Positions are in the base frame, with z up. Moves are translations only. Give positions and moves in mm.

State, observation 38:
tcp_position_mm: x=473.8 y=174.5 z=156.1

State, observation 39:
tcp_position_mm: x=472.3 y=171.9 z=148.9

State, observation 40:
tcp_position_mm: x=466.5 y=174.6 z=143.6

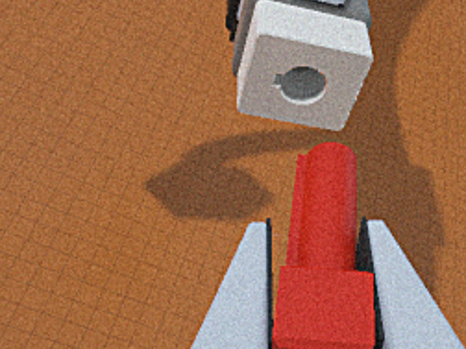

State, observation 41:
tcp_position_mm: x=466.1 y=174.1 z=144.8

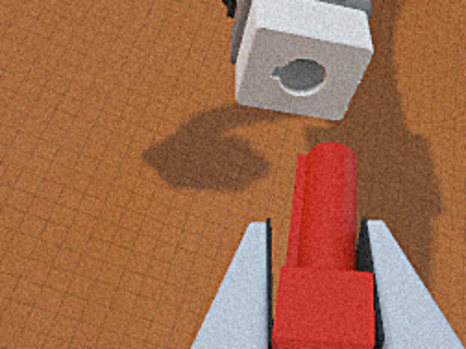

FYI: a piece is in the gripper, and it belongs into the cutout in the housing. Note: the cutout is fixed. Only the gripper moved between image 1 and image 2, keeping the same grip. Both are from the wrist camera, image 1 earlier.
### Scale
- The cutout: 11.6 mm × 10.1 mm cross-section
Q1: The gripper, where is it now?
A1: x=466.1 y=174.1 z=144.8
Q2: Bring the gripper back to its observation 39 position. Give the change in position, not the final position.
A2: x=6.2 y=-2.2 z=4.1
